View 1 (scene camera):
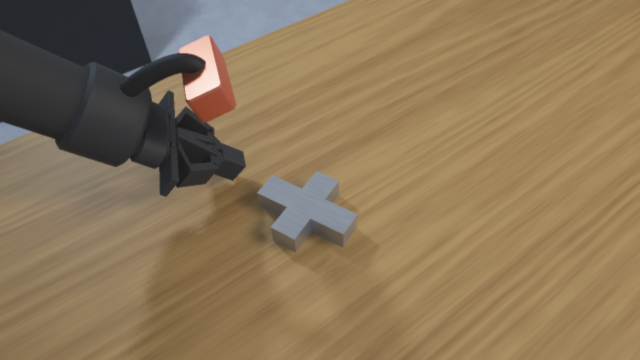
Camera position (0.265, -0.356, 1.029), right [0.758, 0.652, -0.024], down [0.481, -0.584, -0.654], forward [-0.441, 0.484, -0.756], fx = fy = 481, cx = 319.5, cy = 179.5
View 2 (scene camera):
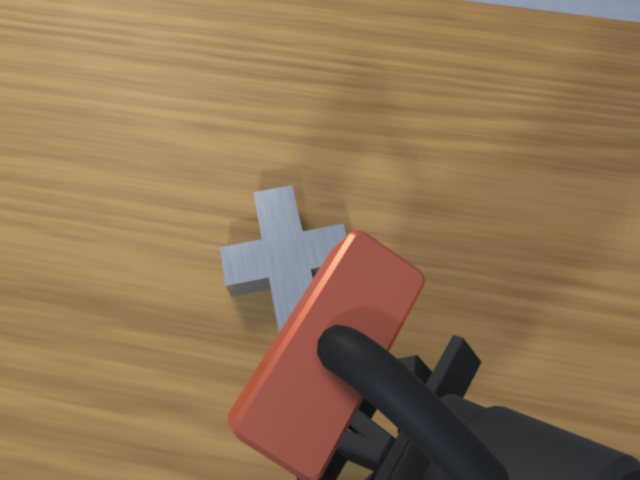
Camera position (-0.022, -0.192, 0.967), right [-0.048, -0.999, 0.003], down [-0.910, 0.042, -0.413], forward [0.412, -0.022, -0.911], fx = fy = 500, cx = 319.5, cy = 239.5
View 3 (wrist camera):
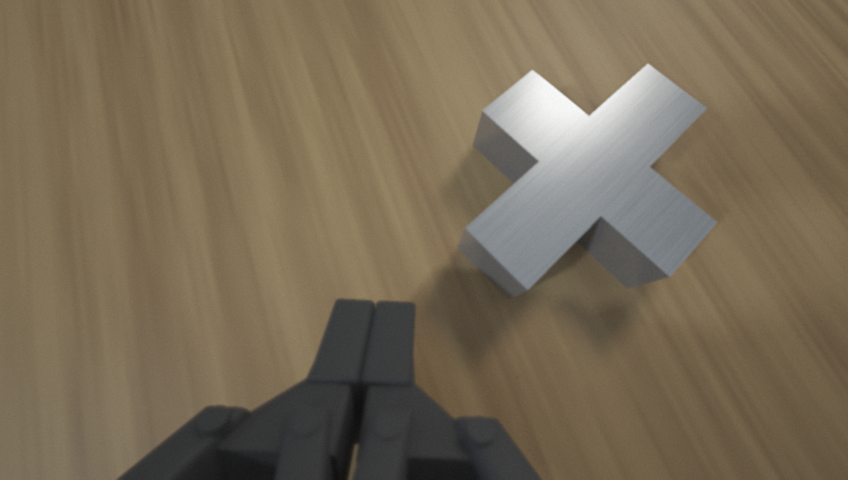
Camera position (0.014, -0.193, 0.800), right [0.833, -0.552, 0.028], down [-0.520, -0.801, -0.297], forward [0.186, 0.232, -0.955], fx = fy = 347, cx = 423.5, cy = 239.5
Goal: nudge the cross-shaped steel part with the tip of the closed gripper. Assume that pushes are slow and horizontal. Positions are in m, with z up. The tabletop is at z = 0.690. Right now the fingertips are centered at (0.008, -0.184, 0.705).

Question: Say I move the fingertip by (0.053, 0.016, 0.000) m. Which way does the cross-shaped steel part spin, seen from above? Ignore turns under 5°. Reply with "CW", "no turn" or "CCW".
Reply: CW

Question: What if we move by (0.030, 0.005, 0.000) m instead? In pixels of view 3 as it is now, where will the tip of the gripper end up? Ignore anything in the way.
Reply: (456, 256)

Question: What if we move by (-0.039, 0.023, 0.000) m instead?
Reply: (201, 341)

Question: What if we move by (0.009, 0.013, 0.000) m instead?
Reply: (381, 272)

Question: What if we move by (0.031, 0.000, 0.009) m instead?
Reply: (477, 260)

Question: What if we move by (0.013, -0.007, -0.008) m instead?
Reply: (432, 328)

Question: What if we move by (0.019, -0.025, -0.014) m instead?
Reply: (480, 367)
